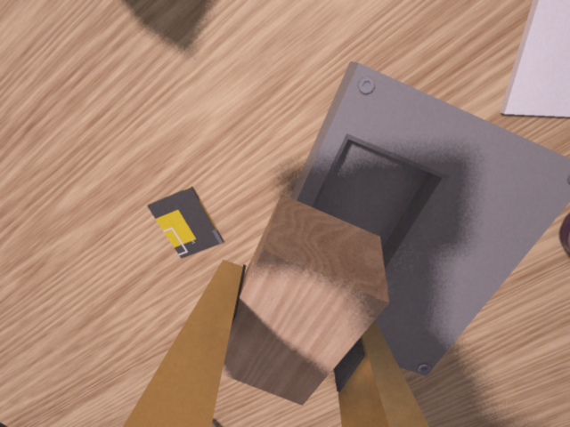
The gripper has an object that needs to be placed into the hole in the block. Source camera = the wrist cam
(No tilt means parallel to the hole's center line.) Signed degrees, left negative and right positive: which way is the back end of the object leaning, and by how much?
-9°
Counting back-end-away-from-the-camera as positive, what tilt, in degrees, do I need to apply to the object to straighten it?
-4 degrees
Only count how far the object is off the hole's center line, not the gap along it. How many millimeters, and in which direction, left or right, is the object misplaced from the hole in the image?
28 mm, left
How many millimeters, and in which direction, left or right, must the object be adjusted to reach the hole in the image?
28 mm, right
